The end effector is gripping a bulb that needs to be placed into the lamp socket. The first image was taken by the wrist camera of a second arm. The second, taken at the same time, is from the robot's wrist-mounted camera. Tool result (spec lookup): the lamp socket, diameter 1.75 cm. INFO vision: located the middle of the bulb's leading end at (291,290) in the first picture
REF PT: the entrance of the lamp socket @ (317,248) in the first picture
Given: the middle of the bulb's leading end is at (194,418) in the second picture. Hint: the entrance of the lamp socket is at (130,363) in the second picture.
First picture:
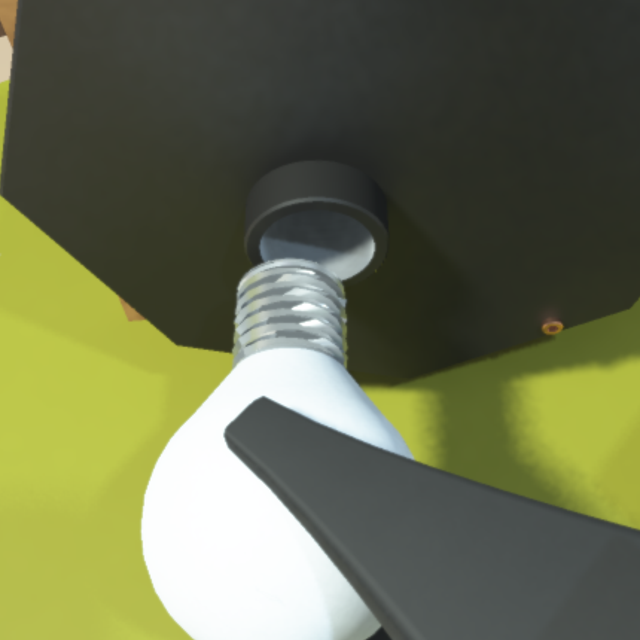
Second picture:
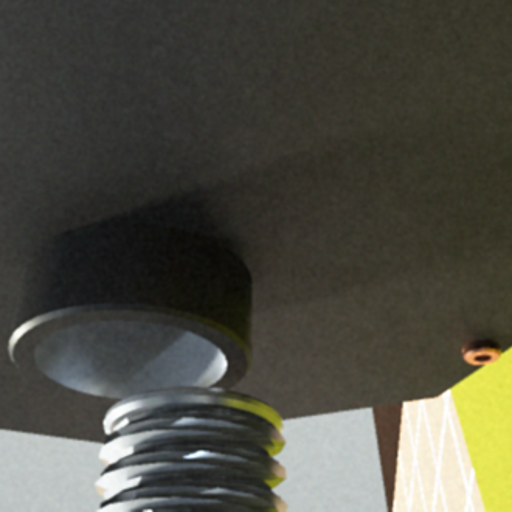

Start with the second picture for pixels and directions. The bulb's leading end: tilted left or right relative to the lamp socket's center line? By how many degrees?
right, 0.2 deg
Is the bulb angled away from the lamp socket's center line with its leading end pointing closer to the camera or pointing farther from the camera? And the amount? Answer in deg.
closer, 0.5 deg
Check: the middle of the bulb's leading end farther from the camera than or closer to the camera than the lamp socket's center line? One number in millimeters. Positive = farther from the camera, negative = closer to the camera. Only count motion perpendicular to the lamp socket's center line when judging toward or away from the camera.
4.0
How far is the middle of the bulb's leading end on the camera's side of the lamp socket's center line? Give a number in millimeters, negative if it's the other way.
-4.0
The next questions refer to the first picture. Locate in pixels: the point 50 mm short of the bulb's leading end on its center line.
(285,602)
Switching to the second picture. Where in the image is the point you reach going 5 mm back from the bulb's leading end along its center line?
(192,476)
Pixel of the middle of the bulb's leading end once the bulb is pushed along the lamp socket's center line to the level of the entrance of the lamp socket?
(195,383)
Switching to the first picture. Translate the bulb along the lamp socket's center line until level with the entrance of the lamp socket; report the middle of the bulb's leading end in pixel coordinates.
(291,274)
